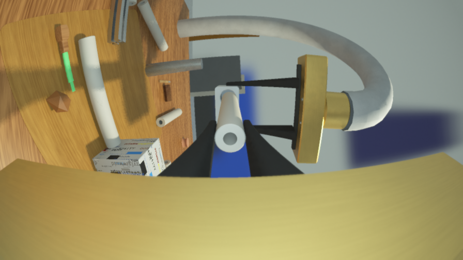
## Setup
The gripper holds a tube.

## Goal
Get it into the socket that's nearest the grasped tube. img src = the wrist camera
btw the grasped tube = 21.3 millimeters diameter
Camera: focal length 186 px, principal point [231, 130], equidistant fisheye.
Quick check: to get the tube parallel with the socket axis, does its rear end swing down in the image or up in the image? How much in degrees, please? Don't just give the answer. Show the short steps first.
Tip at [229, 99]
50 mm back along its center line: [229, 107]
If it were straight, that would be at [228, 105]
The difference has a component of 2.0 px down in the image
At about 0.87 px/mm, that's 2.0 / 0.87 = 2.3 mm
Its rear end leans asin(2.3 / 50) = 3° that way, so its tip points up in the image
Final answer: up, 3°
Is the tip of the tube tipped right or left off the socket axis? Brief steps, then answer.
Tip at [229, 99]
50 mm back along its center line: [229, 107]
If it were straight, that would be at [228, 105]
The difference has a component of 1.6 px right
At about 0.89 px/mm, that's 1.6 / 0.89 = 1.8 mm
Its rear end leans asin(1.8 / 50) = 2° that way, so its tip points left
Final answer: left
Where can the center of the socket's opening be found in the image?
[227, 97]
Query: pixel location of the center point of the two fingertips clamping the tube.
[229, 125]
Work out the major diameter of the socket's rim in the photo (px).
15 px
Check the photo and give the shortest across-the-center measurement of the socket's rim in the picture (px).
15 px
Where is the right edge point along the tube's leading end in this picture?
[237, 99]
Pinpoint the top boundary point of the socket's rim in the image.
[227, 90]
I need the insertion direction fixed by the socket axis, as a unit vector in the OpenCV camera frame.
[0.02, -0.31, 0.95]
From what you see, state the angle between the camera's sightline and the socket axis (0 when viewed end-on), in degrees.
8°
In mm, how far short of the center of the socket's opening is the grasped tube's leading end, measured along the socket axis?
Hard to tell from nearly end-on: roughly 0 to 15 mm. A side view would settle it.
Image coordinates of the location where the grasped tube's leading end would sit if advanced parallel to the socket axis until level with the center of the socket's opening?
[229, 98]
